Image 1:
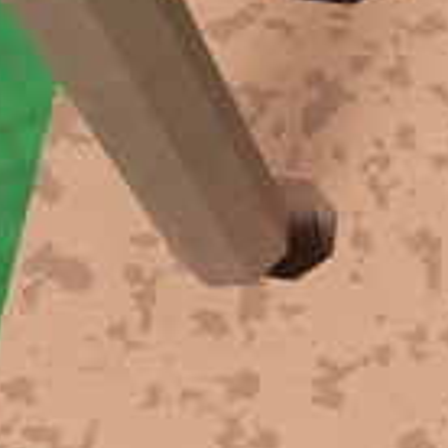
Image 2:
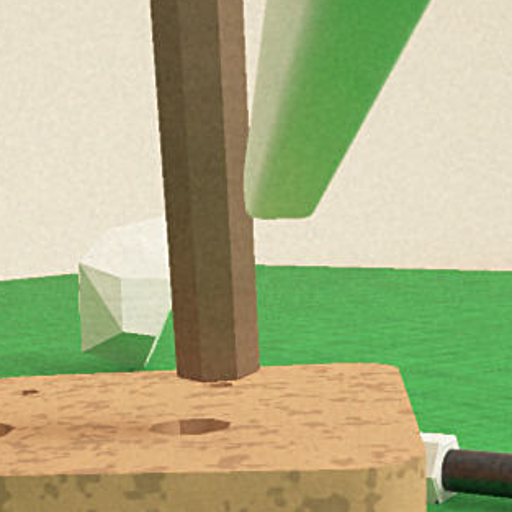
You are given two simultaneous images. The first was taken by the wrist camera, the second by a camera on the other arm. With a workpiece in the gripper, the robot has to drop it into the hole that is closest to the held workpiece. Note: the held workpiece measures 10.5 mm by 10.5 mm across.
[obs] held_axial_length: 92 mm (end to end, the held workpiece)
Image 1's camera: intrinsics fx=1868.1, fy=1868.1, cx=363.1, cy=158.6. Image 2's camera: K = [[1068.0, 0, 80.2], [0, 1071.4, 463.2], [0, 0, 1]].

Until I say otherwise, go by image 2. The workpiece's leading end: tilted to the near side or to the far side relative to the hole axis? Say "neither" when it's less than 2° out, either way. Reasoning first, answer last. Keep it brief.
If it were straight, the workpiece would be seen about 81° from end-on
It's seen about 74° from end-on
Its rear end leans 81 - 74 = 7° to the near side, so its leading end points to the far side
Answer: Far side
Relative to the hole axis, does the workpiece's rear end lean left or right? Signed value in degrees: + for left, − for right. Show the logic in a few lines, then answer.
Leading end at (217, 370)
30 mm back along its center line: (203, 130)
If it were straight, that would be at (206, 129)
The difference has a component of 3.3 px left
At about 8.27 px/mm, that's 3.3 / 8.27 = 0.4 mm
Its rear end leans asin(0.4 / 30) = 1° that way, so its leading end points right
Answer: 1
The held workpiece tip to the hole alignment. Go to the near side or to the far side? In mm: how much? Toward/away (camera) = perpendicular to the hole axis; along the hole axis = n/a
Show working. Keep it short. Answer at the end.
Image 2: leading end at (217, 370), hole at (189, 426)
Image 1: leading end at (233, 234), hole at (282, 227)
Let g be the gap along the axis, d the offset away from image 2's camera, and s the offset to the right in image 2
s ≈ 4.0 mm
In image 2 it looks 7.0 mm out along the axis: 0.98 g + 0.2 d = 7.0
In image 1 it looks -4.6 mm across the axis (right is positive): 0.98 d - 0.2 s = -4.6
Solving: g = 7.9 mm, d = -3.9 mm
Answer: 3.9 mm to the far side
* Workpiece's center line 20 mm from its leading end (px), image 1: (181, 145)
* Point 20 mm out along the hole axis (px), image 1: (267, 144)
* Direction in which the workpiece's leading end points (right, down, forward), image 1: [0.16, 0.41, 0.90]
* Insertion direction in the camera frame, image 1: [0.03, 0.40, 0.91]
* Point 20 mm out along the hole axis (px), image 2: (181, 277)
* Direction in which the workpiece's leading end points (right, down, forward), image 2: [0.10, 0.93, 0.35]
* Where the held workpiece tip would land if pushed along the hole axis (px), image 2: (220, 430)
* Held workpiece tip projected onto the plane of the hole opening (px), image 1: (240, 264)
